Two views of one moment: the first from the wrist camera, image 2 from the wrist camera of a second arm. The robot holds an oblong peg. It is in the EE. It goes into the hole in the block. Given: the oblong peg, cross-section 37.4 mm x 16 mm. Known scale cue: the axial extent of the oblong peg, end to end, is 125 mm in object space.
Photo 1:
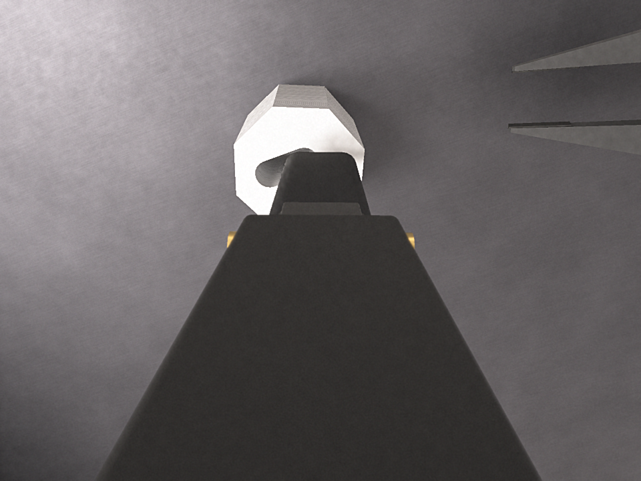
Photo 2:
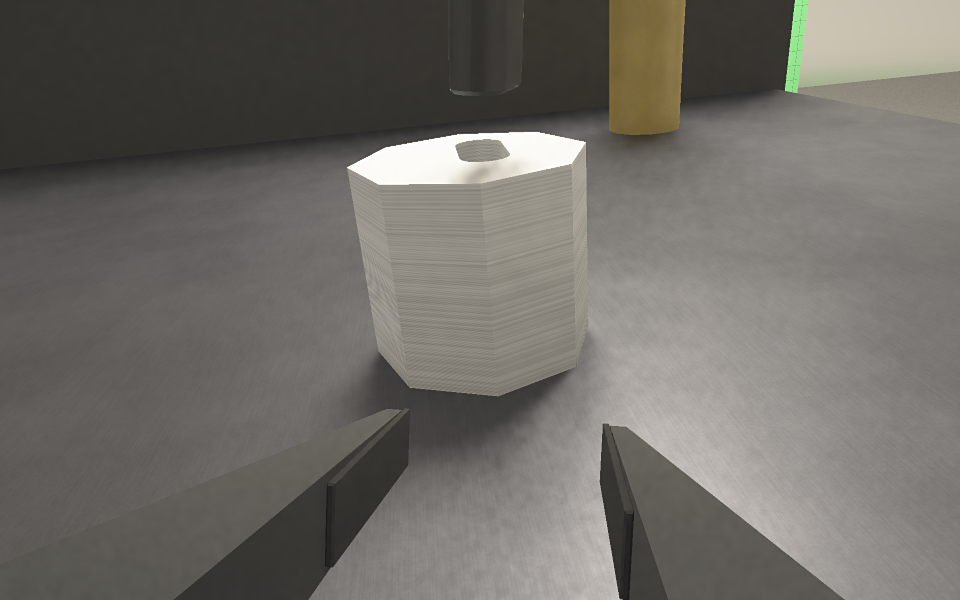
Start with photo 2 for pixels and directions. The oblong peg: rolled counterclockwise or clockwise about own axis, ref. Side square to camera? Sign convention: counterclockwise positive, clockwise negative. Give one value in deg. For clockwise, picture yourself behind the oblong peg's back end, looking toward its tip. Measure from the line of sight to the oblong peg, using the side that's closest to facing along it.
-14
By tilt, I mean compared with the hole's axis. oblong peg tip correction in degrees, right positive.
5
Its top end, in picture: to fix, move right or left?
left
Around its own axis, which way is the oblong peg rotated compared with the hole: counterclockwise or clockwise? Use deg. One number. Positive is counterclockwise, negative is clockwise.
-20
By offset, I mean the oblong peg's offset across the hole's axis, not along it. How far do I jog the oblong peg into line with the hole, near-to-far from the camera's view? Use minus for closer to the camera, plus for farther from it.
+20.3 mm
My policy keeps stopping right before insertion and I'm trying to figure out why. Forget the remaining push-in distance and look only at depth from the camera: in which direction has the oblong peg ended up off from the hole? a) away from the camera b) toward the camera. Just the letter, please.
b
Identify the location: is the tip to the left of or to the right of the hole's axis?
Right
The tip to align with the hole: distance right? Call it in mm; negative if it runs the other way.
-3.3
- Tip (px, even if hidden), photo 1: [320, 166]
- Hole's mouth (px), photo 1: [286, 168]
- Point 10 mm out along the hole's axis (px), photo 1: [285, 174]
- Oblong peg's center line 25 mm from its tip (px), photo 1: [320, 180]
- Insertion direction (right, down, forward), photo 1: [-0.03, -0.48, 0.88]
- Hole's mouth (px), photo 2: [481, 149]
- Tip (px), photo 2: [487, 89]
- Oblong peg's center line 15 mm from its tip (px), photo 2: [487, 34]
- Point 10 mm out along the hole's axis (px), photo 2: [478, 119]
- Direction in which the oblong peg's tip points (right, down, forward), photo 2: [-0.01, 0.92, 0.40]
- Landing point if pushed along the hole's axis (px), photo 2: [492, 162]
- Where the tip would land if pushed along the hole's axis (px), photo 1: [319, 153]
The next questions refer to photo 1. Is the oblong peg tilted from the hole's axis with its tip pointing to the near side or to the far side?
Far side
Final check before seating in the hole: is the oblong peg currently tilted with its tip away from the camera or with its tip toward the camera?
It is tilted with its tip 5° away from the camera.
